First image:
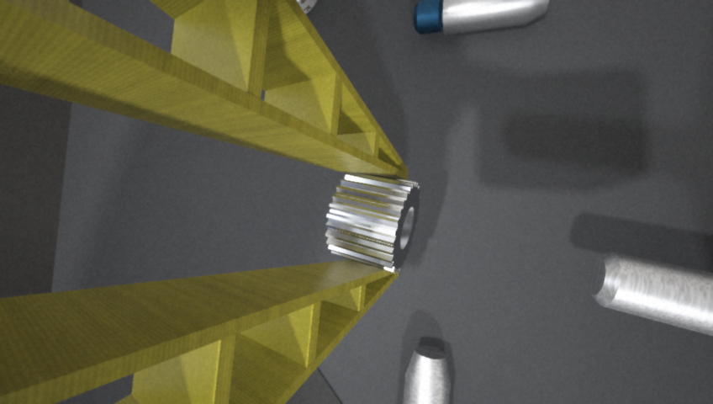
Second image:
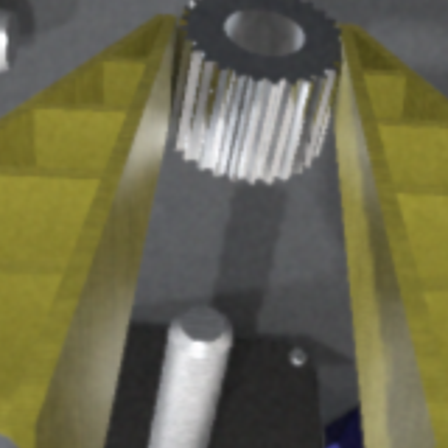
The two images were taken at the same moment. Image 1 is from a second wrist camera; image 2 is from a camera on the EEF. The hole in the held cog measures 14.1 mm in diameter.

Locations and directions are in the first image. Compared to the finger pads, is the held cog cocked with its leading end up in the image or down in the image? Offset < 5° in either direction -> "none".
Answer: Down
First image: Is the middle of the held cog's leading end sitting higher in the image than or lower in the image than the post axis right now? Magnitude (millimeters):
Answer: Higher, 1 mm
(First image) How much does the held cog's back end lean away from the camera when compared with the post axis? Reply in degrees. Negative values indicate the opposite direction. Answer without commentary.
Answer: 0
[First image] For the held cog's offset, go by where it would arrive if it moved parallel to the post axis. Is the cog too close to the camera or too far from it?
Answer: Too far
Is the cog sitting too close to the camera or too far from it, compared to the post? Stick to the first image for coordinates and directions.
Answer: Too far
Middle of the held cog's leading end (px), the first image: (407, 228)
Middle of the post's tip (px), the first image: (596, 276)
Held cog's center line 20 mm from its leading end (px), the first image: (352, 214)
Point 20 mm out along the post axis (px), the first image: (506, 254)
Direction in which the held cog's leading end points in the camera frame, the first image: [0.91, 0.21, -0.36]
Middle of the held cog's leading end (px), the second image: (243, 126)
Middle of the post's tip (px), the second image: (202, 324)
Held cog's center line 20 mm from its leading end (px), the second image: (262, 39)
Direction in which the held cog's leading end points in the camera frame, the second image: [-0.19, 0.84, 0.51]
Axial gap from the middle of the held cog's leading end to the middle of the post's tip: 49 mm
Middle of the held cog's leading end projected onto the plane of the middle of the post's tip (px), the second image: (207, 303)
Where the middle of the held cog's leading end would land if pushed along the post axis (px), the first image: (588, 270)
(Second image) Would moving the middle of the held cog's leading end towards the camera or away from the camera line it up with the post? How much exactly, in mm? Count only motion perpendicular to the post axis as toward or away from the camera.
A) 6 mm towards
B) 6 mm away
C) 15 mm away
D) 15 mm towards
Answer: A
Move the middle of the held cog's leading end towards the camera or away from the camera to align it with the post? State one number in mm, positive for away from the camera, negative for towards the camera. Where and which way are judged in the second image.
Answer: -6
